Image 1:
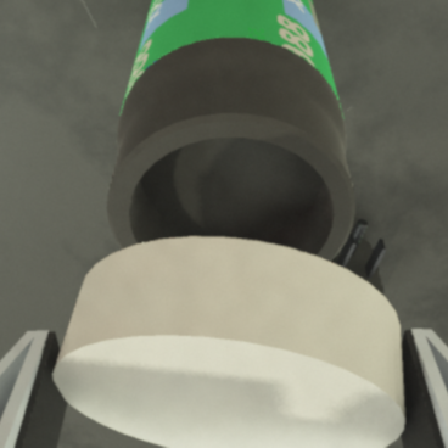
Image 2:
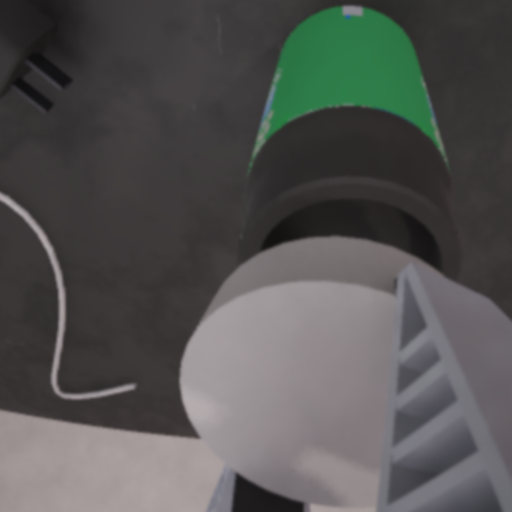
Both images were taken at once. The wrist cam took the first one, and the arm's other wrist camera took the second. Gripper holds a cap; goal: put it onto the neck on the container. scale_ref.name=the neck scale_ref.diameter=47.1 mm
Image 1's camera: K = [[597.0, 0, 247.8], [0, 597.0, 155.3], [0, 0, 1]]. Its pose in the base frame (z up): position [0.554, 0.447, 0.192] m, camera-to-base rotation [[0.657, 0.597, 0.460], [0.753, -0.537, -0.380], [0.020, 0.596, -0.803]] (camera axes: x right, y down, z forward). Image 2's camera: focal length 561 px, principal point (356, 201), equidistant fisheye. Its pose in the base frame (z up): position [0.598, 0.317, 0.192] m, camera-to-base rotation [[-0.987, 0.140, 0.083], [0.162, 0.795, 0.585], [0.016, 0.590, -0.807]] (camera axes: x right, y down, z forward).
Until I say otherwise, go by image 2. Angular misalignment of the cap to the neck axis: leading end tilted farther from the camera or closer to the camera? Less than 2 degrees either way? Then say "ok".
Farther
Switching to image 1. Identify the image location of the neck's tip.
(231, 220)
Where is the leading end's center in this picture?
(238, 323)
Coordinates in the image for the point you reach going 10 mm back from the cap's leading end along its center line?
(229, 386)
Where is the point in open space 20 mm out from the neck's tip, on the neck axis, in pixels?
(231, 305)
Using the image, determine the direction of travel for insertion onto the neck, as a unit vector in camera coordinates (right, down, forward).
[-0.02, -0.60, 0.80]
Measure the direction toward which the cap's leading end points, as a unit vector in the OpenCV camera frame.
[0.12, -0.75, 0.65]
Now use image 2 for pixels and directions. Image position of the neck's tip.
(349, 274)
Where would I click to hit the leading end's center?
(341, 362)
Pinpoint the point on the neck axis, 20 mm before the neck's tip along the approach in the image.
(350, 349)
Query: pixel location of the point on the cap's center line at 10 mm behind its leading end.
(334, 400)
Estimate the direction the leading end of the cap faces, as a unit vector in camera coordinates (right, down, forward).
[0.10, -0.39, 0.92]
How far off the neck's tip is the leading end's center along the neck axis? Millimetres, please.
22.7 mm
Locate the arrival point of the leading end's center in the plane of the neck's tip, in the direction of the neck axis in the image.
(342, 274)
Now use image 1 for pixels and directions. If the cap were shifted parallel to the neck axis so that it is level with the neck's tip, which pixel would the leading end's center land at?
(237, 225)
